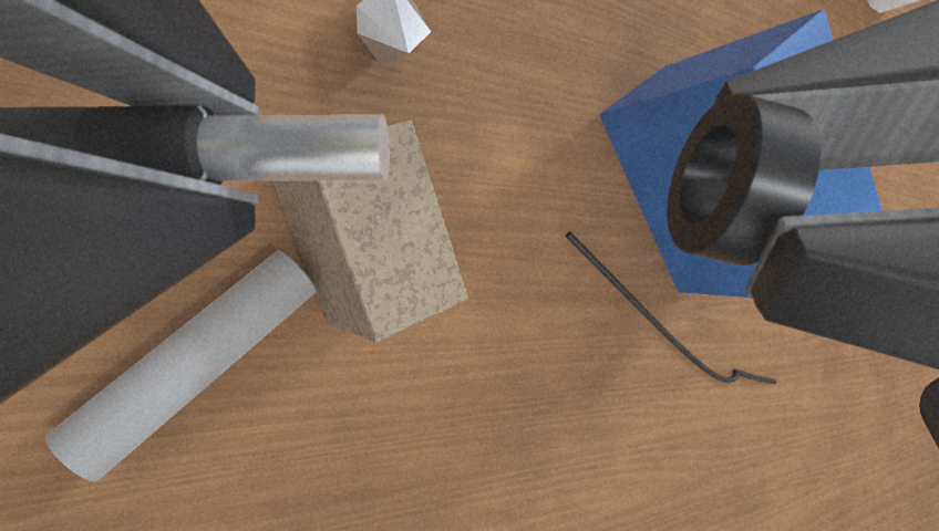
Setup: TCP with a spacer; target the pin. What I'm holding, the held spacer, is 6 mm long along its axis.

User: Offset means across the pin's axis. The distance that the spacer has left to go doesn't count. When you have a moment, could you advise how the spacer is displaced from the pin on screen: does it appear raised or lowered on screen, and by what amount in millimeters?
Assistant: Lowered, 3 mm
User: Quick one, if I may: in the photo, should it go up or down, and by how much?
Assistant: Up, 3 mm
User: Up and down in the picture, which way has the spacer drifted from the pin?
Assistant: Down
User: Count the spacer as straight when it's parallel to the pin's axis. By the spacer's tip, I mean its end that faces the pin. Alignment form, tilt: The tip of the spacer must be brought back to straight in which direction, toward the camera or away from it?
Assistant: The tip must be brought back 4° away from the camera.
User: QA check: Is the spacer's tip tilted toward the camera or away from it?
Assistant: The tip is tilted 4° toward the camera.
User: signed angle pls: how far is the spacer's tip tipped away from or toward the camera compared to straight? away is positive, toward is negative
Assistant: -4°
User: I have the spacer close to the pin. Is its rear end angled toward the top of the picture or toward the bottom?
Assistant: Bottom
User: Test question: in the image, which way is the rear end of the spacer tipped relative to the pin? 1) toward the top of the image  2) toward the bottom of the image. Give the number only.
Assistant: 2
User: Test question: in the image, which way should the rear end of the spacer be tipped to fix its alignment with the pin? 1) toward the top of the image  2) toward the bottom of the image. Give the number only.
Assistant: 1
